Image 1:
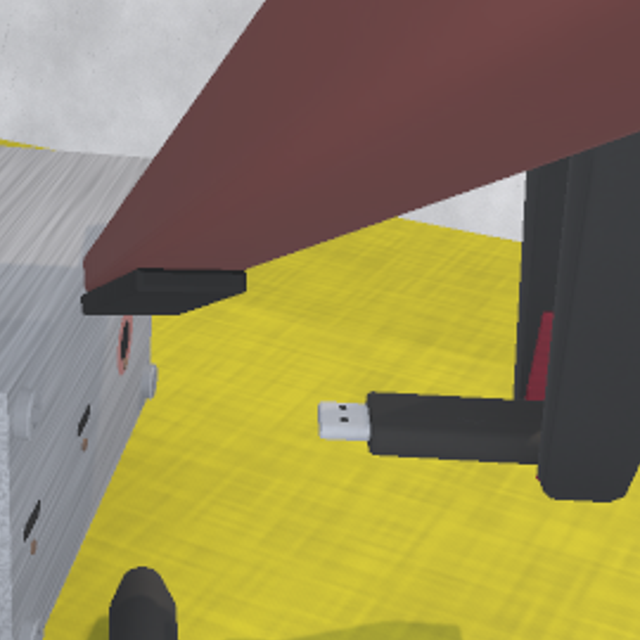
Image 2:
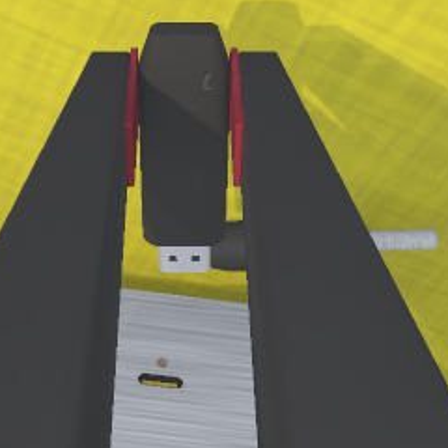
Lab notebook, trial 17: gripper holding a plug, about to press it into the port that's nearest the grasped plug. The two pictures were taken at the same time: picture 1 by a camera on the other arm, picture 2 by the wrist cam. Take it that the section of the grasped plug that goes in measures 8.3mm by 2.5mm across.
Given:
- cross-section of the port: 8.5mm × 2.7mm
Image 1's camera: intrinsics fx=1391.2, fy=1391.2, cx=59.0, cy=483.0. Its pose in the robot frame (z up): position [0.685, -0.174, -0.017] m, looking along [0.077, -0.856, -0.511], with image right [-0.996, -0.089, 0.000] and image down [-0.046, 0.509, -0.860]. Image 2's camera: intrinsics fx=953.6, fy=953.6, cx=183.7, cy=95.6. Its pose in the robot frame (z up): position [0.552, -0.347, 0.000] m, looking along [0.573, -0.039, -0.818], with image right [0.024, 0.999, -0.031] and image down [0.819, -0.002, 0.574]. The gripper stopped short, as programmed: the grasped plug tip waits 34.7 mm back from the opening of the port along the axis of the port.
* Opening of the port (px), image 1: (83, 420)
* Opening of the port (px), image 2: (160, 381)
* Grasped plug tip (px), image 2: (184, 267)
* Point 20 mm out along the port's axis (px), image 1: (215, 436)
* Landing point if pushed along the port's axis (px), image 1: (84, 392)
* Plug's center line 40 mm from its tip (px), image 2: (184, 60)
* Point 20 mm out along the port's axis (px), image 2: (175, 308)
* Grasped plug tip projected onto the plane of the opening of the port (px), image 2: (157, 401)
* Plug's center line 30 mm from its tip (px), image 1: (533, 432)
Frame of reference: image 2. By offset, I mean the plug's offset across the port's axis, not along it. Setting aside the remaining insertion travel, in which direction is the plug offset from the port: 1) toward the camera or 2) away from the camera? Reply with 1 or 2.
1
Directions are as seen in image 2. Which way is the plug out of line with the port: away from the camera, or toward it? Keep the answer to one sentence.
It is out of line toward the camera.
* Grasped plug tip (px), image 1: (319, 419)
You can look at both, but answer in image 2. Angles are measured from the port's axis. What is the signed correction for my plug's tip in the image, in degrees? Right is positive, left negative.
-8°
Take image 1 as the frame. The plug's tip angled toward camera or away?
toward
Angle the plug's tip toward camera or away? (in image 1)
away
